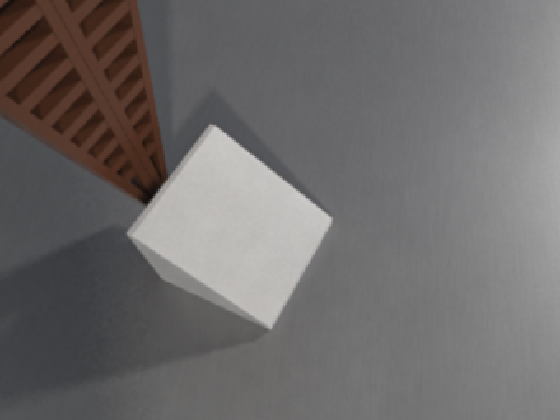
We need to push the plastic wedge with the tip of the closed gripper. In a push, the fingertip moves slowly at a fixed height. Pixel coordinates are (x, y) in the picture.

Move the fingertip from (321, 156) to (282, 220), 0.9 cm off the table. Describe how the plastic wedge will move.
It slides, and turns clockwise by about 20° (seen from above).
